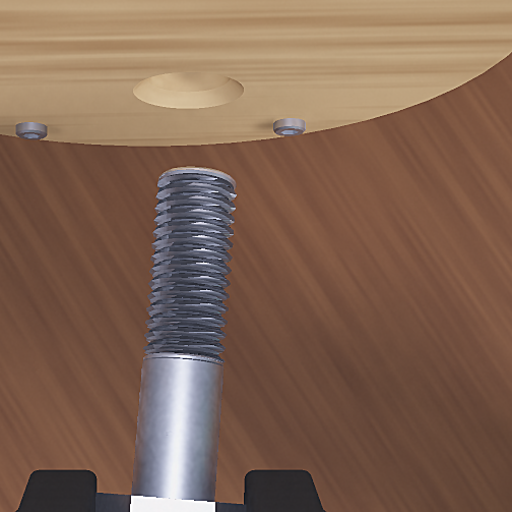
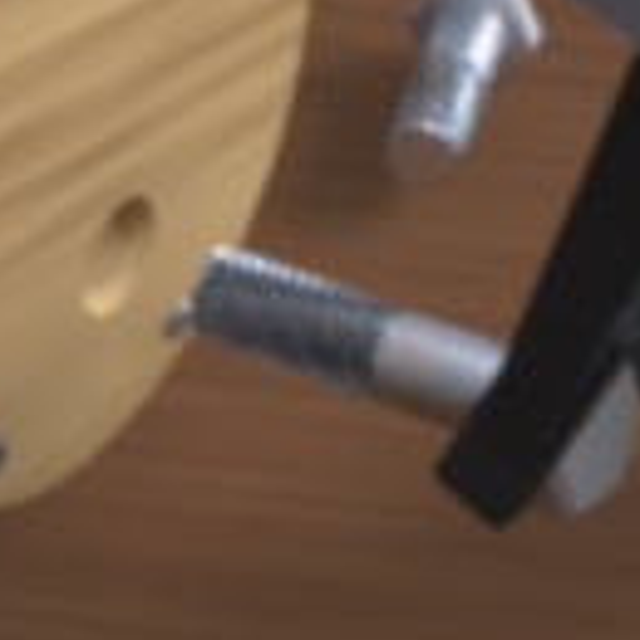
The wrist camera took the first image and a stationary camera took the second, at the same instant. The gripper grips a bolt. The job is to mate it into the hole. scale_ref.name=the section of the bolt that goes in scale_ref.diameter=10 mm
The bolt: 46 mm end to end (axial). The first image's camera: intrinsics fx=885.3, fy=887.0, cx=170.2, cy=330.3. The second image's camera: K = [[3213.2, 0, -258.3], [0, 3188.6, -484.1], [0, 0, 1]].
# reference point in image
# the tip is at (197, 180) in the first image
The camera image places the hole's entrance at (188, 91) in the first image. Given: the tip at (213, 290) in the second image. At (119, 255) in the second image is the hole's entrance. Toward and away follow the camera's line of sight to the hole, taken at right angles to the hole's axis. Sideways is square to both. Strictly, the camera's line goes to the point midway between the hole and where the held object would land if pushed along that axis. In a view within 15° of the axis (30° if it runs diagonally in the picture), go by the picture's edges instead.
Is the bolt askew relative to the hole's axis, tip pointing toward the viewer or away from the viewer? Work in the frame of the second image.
Away
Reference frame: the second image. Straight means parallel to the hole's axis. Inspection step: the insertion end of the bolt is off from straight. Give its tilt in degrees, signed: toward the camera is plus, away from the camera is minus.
-8°
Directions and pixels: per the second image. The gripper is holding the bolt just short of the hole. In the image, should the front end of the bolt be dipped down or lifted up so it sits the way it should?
up
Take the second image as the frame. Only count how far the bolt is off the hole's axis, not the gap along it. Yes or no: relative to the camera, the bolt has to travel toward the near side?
Yes
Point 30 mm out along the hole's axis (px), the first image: (188, 332)
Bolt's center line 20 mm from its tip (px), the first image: (185, 339)
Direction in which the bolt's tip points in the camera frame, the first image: [0.08, -0.98, 0.18]
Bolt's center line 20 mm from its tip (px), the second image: (375, 350)
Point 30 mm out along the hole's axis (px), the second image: (364, 368)
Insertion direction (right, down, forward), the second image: [-0.77, -0.25, 0.59]
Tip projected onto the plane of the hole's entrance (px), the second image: (125, 250)
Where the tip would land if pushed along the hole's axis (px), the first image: (197, 90)
